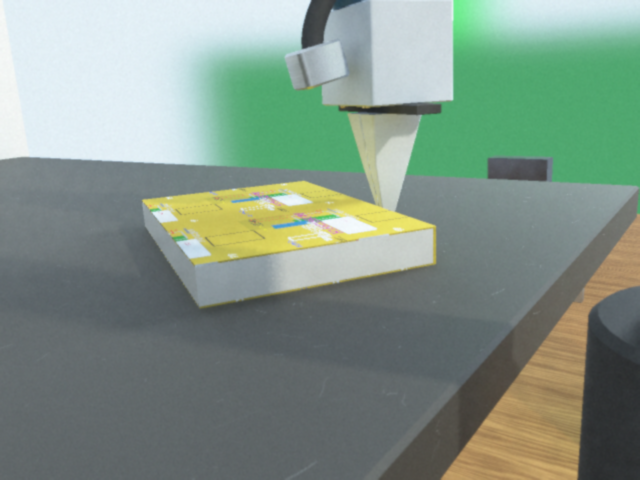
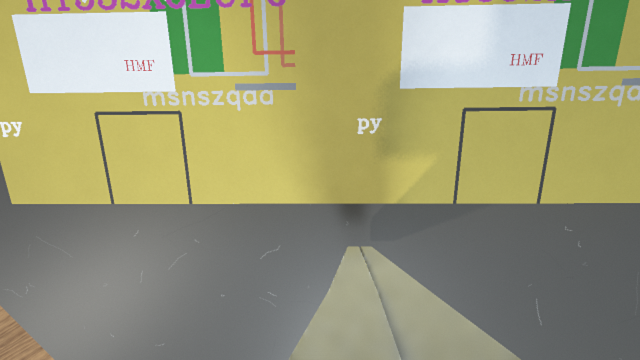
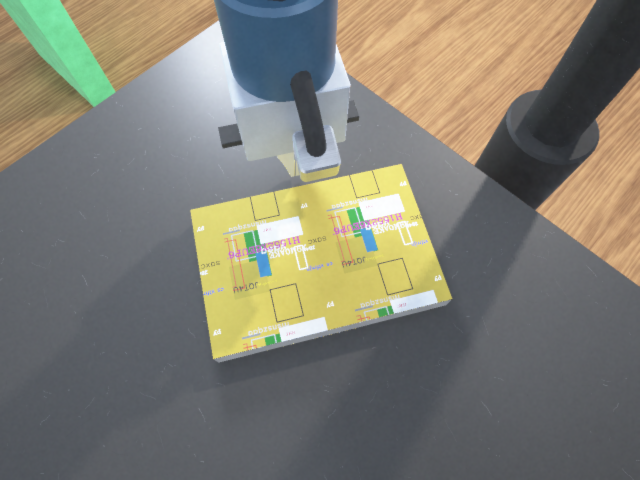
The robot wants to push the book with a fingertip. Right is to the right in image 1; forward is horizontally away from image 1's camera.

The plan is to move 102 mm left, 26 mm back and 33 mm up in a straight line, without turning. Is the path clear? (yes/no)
no
